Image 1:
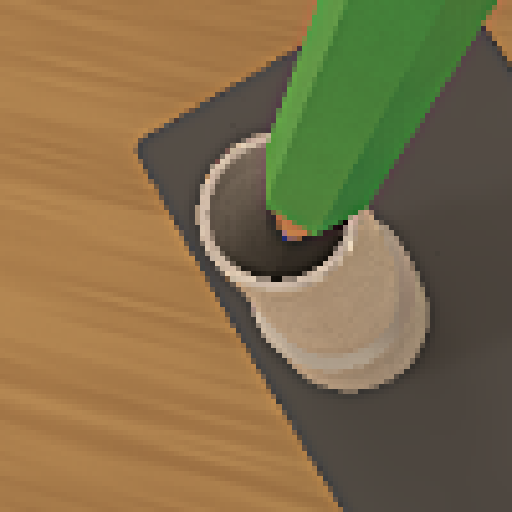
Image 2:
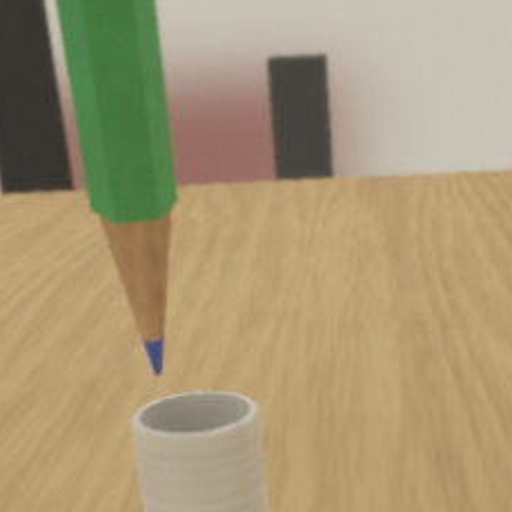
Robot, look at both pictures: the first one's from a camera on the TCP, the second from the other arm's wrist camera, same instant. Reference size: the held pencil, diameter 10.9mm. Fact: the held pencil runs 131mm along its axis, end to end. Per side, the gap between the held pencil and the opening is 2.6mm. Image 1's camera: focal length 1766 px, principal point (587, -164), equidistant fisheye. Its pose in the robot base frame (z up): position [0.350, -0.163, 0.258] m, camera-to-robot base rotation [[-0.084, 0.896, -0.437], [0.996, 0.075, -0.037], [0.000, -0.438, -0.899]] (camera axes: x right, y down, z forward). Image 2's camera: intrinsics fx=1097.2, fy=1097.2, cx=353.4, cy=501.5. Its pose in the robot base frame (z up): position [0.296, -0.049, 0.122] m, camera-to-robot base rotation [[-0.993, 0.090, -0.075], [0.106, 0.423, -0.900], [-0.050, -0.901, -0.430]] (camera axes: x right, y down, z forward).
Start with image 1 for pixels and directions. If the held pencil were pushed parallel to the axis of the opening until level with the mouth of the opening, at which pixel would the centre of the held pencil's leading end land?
(298, 250)

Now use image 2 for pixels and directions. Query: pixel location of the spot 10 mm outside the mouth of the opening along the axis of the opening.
(187, 346)

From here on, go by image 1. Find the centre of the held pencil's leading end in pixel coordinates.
(288, 235)

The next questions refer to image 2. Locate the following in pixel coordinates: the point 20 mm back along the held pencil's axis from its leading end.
(139, 242)

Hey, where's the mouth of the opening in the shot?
(195, 412)

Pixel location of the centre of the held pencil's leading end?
(158, 373)

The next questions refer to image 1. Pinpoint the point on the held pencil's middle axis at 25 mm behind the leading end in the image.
(315, 179)

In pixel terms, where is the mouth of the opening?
(278, 210)

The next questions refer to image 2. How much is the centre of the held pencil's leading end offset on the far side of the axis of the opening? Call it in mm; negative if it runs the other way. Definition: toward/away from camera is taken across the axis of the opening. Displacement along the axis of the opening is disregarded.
-2.6

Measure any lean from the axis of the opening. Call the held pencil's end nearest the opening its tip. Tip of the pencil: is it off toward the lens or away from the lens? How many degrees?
Away from the lens, 15°

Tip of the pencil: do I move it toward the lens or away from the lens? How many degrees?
Toward the lens, 15°

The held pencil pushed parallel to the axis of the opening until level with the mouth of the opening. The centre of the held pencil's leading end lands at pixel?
(164, 421)

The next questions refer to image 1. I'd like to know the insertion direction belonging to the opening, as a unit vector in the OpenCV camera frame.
[0.00, 0.44, 0.90]

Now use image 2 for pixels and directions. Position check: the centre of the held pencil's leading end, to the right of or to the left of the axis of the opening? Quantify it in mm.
4.5 mm left

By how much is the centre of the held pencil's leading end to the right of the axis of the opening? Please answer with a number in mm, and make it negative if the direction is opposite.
-4.5

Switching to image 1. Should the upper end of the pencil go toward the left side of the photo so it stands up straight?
Yes

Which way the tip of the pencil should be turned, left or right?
It should be turned to the right.

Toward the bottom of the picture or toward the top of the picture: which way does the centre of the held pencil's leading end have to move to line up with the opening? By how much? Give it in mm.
4.5 mm up

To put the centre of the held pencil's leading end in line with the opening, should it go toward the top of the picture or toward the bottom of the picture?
Up

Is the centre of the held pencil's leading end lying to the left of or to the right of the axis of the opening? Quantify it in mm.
2.5 mm right
